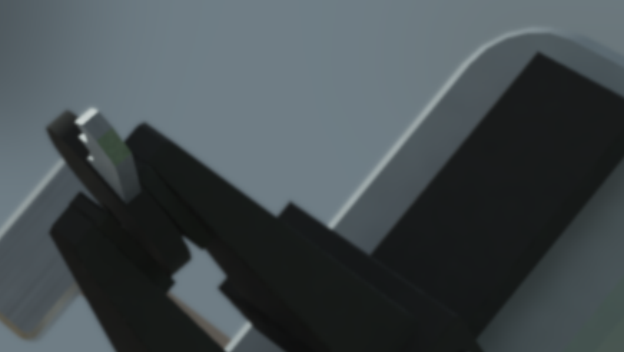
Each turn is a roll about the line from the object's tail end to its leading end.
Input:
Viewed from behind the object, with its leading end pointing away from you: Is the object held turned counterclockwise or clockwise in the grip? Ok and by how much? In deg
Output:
counterclockwise, 9 degrees

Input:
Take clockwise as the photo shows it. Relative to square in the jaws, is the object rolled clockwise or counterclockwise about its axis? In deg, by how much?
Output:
clockwise, 9 degrees

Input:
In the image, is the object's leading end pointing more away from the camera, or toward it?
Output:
toward

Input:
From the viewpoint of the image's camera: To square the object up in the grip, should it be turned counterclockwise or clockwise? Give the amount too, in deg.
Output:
counterclockwise, 9 degrees

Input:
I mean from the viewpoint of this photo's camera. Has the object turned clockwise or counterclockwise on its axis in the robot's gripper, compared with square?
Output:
clockwise
